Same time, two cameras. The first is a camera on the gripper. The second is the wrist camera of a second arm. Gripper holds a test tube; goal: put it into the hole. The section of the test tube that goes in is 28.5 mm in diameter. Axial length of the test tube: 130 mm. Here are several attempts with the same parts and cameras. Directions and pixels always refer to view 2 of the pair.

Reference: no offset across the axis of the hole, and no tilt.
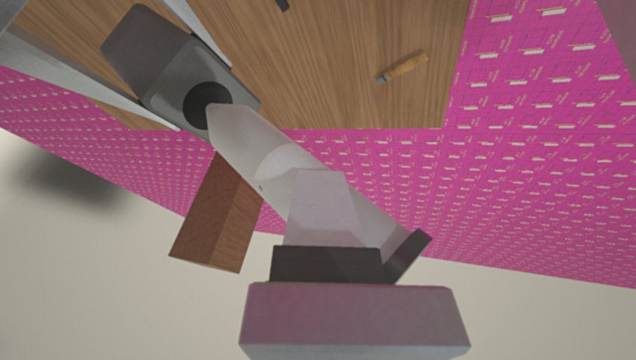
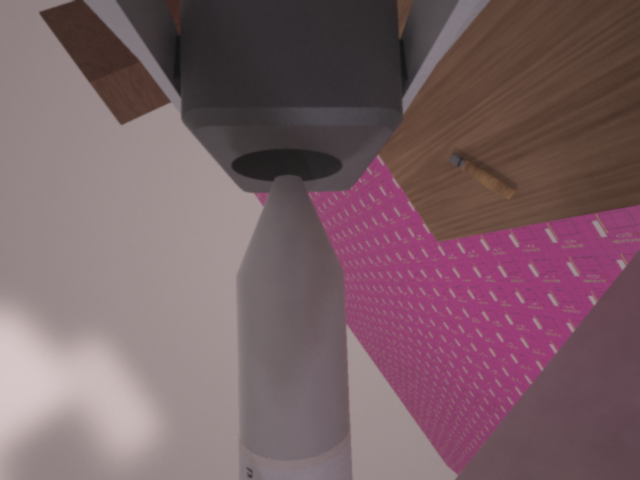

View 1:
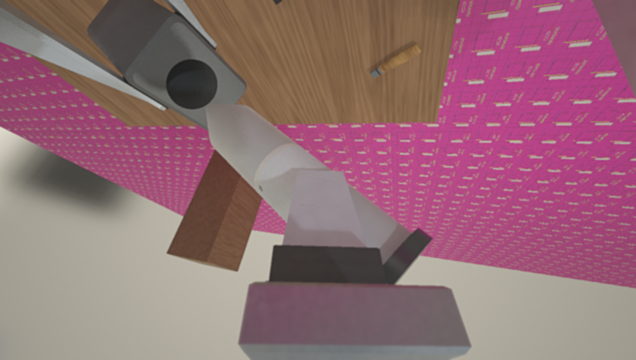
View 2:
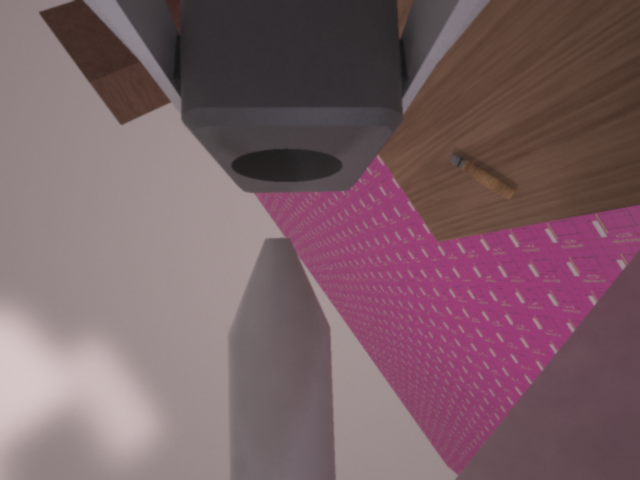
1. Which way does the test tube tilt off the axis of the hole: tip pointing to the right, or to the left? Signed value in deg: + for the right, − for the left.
0

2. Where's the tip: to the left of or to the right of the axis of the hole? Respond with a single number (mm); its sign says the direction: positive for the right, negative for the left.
-3

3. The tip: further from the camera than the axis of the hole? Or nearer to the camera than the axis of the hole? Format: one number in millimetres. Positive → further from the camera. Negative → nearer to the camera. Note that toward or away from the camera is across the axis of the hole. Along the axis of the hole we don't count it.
5
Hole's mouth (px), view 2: (288, 168)
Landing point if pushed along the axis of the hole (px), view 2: (275, 173)
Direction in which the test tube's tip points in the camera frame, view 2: [-0.03, -1.00, 0.06]
